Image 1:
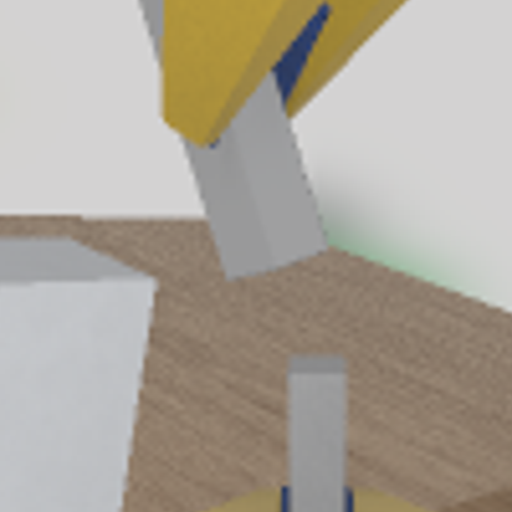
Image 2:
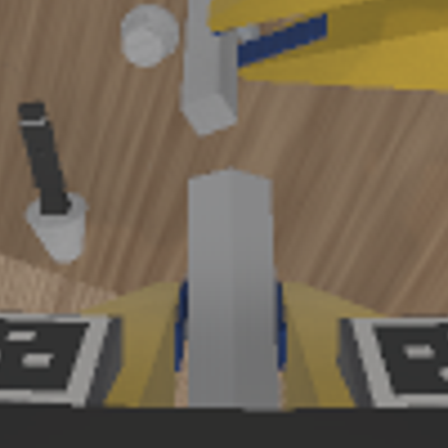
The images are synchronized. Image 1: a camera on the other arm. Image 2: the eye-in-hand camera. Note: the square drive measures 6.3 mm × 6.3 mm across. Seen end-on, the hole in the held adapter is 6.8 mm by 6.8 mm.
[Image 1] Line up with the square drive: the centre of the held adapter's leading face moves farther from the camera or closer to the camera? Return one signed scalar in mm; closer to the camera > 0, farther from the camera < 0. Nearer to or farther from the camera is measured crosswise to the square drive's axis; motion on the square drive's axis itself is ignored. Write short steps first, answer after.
Image 1: leading end at (279, 262), square drive at (316, 365)
Image 2: leading end at (228, 188), square drive at (209, 114)
Let g be the gap along the axis, d the offset away from image 1's camera, and s the offset to the right in image 1
s ≈ -4.1 mm
In image 1 it looks 11.1 mm out along the axis: 0.95 g + 0.33 d + 0.01 s = 11.1
In image 2 it looks 3.0 mm across the axis (right is positive): -0.87 d - 0.5 s = 3.0
Solving: g = 12.1 mm, d = -1.1 mm
So: -1.1
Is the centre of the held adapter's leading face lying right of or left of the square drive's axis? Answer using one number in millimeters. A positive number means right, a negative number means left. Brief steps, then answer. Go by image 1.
Leading end at (279, 262), square drive at (316, 365)
Gap along the axis ≈ 12.1 mm
Pushed straight on, it lands at (280, 368)
Its miss has a component of 36.5 px left
Scale that way ≈ 8.96 px/mm
Offset = 36.5 / 8.96 = 4.1 mm
So: -4.1
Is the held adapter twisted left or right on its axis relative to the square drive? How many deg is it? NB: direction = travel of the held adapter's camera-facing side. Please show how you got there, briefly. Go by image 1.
Across its leading end, its midline runs from (230, 278) to (328, 247)
Matched to the square drive, that would run from (230, 277) to (328, 247)
So it's rolled about 1° right
So: 1 degree right
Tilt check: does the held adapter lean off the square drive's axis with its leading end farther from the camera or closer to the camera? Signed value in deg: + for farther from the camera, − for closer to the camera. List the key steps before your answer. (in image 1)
If it were straight, the held adapter would be seen about 76° from end-on
It's seen about 84° from end-on
Its tail end leans 84 - 76 = 8° farther from the camera, so its leading end points closer to the camera
So: -8
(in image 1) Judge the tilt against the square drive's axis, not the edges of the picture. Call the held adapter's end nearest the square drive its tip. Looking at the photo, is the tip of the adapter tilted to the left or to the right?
To the right.
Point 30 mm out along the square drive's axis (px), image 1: (315, 96)
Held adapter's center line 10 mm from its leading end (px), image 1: (251, 174)
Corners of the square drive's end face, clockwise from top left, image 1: (289, 356), (344, 356), (345, 374), (287, 374)
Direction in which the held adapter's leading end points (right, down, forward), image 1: [0.30, 0.95, 0.10]
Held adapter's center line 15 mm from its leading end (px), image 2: (230, 290)
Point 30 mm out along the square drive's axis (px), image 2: (203, 272)
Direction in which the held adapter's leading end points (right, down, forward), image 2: [-0.02, -0.81, 0.58]
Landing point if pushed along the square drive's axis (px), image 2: (228, 131)
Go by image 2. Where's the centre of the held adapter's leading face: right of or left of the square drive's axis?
Right
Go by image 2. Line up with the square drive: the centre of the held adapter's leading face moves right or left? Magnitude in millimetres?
2.9 mm left
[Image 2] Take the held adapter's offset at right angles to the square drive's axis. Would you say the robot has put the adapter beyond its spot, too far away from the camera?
Yes
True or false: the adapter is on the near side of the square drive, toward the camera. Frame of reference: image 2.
False
